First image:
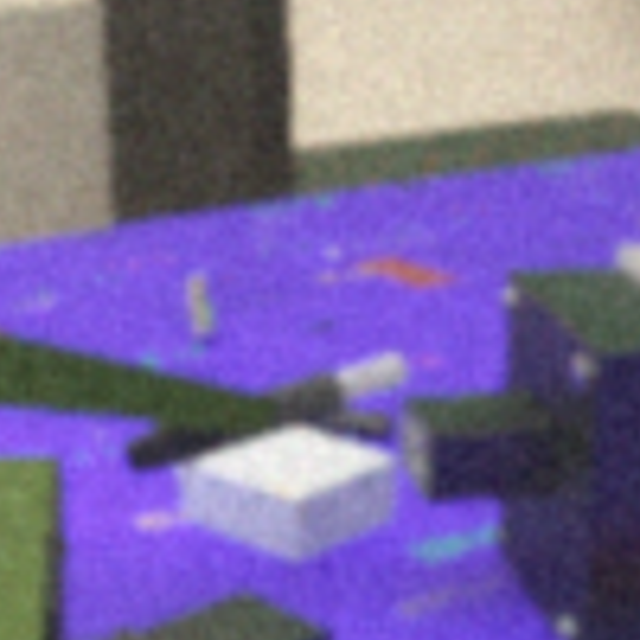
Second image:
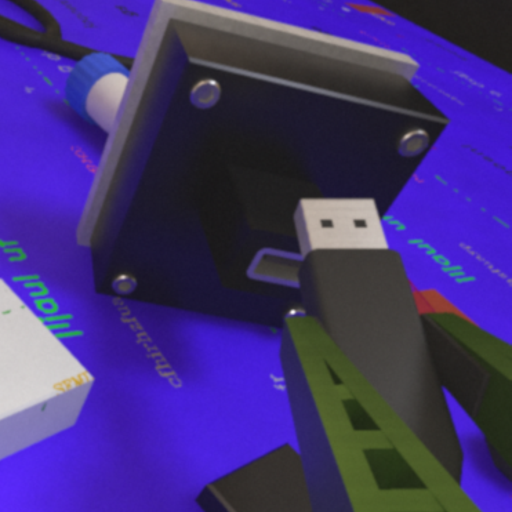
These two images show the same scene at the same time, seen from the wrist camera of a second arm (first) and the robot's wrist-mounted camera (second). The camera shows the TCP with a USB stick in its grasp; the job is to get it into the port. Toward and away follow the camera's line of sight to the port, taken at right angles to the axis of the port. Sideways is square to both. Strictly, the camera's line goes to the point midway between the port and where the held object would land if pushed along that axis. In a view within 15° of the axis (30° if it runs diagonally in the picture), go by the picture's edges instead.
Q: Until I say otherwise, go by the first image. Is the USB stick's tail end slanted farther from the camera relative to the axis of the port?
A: yes
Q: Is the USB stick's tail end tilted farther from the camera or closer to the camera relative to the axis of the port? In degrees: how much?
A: 5 degrees farther
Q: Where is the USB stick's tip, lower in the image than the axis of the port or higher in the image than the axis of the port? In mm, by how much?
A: 14.8 mm higher
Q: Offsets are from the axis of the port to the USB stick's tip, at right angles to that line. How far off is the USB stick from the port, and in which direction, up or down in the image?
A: 14.8 mm up
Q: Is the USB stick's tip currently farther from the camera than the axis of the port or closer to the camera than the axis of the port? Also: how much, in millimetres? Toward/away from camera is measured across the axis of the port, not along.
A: 4.7 mm closer
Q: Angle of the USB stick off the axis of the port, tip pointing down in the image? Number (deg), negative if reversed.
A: -15
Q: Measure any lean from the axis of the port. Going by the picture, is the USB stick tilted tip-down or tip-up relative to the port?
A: tip-up
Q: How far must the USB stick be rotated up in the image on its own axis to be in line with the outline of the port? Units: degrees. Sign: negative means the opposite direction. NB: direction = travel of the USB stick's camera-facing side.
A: -16
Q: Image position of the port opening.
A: (414, 449)
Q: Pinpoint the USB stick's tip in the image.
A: (401, 367)
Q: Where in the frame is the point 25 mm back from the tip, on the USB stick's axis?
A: (269, 411)
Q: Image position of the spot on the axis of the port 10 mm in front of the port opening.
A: (360, 452)
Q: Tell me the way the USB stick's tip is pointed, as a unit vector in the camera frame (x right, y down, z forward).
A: [0.95, -0.31, -0.09]
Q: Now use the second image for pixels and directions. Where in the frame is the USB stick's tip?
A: (332, 207)
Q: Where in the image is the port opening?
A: (288, 269)
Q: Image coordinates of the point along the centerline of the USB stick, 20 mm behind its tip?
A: (357, 302)
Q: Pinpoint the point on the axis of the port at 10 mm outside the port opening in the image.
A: (303, 302)
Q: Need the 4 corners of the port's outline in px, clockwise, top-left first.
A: (263, 252), (324, 265), (311, 284), (252, 272)
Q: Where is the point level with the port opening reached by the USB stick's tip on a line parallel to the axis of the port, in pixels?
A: (328, 200)
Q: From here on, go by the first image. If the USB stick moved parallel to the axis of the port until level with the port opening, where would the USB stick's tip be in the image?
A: (414, 367)
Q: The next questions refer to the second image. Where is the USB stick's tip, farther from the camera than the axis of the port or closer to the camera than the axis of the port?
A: closer
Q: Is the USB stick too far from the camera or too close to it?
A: Too close to the camera, by 10.6 mm.
